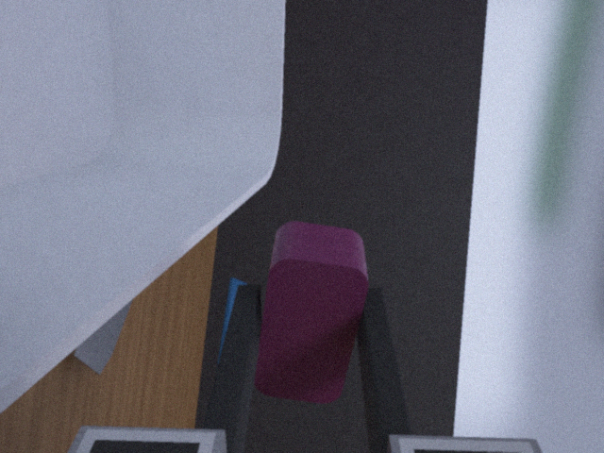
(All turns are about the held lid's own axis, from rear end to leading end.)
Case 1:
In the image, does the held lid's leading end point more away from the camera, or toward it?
Away

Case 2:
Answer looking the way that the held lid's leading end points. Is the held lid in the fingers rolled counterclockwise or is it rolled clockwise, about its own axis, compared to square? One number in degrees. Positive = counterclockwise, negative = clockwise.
-8

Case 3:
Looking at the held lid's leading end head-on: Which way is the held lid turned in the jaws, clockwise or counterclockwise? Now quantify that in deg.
Counterclockwise, 8 degrees

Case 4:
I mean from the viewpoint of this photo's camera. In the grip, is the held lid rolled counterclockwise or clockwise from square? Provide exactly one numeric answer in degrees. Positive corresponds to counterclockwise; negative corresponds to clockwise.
-8

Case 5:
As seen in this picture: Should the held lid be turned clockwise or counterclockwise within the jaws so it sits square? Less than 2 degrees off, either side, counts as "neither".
Counterclockwise
